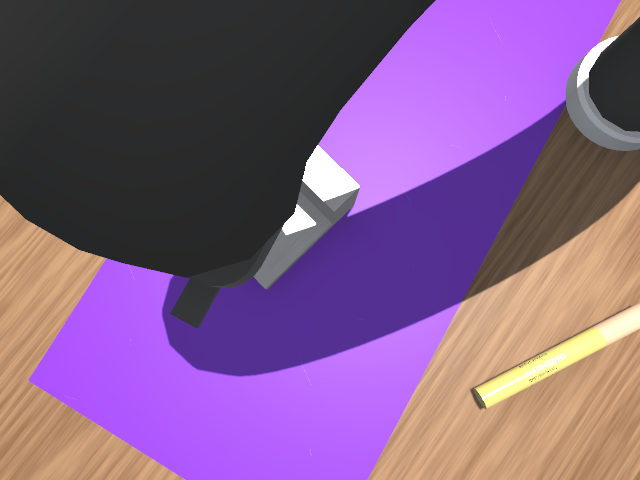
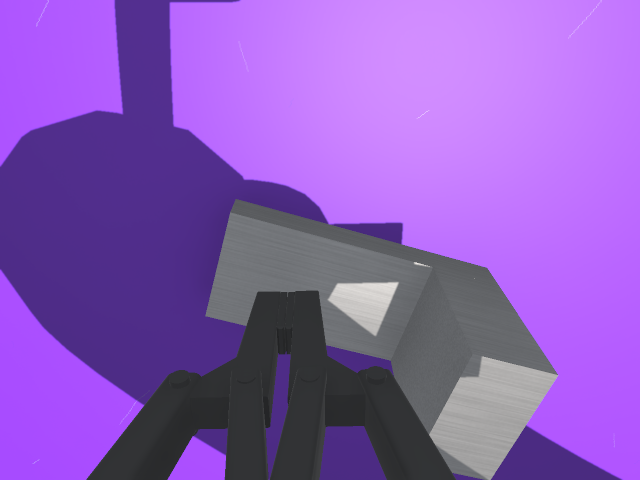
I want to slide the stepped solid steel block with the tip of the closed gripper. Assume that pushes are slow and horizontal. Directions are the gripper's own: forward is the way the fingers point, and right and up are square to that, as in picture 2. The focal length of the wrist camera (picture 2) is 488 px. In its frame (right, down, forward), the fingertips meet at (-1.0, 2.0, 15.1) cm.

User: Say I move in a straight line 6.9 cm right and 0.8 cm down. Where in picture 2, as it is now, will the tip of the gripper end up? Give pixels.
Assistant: (508, 321)

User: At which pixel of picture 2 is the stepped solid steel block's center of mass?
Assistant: (399, 325)

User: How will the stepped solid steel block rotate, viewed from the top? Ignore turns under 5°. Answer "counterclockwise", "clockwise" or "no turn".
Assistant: clockwise

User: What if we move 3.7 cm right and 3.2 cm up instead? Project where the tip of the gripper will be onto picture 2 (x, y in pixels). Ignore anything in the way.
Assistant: (415, 205)

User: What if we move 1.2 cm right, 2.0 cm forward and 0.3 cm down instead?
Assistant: (325, 279)

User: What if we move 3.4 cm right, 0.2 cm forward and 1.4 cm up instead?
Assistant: (399, 259)

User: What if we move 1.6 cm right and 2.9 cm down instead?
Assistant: (341, 376)
